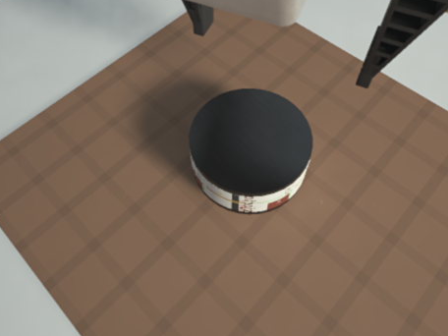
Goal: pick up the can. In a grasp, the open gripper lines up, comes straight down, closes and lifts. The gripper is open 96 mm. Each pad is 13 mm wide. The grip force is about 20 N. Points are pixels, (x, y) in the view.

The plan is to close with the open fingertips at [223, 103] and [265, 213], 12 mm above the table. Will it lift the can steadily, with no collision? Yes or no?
Yes
